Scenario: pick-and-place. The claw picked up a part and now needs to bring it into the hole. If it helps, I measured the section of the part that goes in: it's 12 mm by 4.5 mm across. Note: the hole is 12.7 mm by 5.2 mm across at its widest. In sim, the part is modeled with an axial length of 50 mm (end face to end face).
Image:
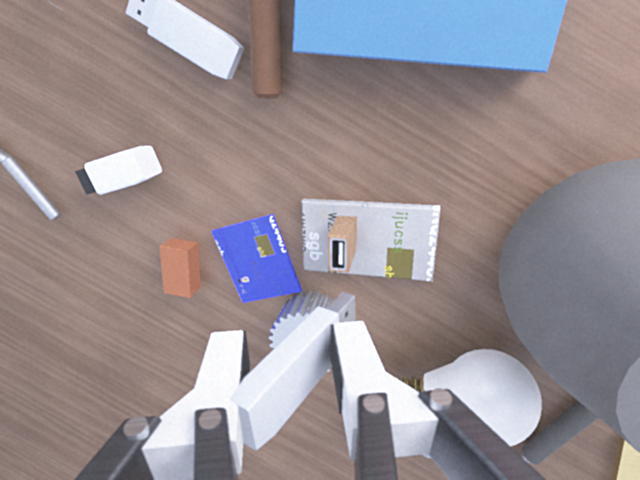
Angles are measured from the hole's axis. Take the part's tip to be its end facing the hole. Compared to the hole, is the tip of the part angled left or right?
Right.
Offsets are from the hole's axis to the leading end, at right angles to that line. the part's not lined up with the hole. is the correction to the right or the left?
to the left
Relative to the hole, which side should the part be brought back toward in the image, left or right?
Left
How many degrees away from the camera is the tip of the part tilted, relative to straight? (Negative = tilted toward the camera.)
-11.5°
